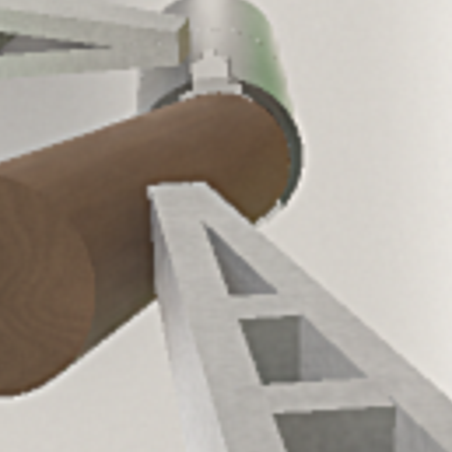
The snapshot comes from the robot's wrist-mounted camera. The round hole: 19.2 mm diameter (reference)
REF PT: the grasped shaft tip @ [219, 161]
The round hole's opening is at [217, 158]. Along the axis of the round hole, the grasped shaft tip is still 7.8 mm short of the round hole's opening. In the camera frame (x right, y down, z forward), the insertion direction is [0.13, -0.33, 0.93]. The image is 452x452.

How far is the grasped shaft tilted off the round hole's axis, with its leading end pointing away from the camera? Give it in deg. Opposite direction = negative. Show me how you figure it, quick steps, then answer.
Leading end at [219, 161]
50 mm back along its center line: [119, 215]
If it were straight, that would be at [232, 314]
The difference has a component of 97.7 px nearer to the camera
At about 9.06 px/mm, that's 97.7 / 9.06 = 10.8 mm
Its tail end leans asin(10.8 / 50) = 12° that way, so its leading end points further from the camera
Answer: 12

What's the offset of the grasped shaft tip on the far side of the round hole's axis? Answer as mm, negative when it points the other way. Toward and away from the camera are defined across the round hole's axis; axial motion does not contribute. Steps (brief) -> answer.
Leading end at [219, 161], round hole at [217, 158]
Gap along the axis ≈ 7.8 mm
Pushed straight in, it lands at [218, 143]
Its miss has a component of 15.2 px nearer to the camera
Scale that way ≈ 7.03 px/mm
Offset = 15.2 / 7.03 = 2.2 mm
Answer: -2.2

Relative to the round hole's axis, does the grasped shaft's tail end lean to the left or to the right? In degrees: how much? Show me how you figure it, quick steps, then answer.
Leading end at [219, 161]
50 mm back along its center line: [119, 215]
If it were straight, that would be at [232, 314]
The difference has a component of 104.3 px to the left
At about 9.82 px/mm, that's 104.3 / 9.82 = 10.6 mm
Its tail end leans asin(10.6 / 50) = 12° that way, so its leading end points to the right
Answer: Left, 12 degrees

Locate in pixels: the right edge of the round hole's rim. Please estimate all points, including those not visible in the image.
[288, 153]

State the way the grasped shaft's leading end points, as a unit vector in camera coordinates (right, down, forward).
[0.36, -0.13, 0.92]

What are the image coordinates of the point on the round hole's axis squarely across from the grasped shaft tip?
[218, 177]
